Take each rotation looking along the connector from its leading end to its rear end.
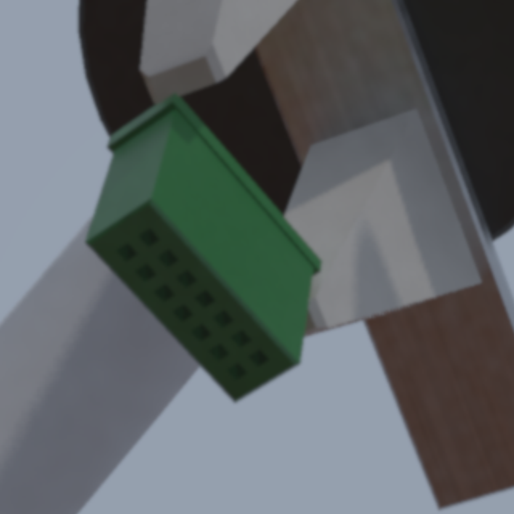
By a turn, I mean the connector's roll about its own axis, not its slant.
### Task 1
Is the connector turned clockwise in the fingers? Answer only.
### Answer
No
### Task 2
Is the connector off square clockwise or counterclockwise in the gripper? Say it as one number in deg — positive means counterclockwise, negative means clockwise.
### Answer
15
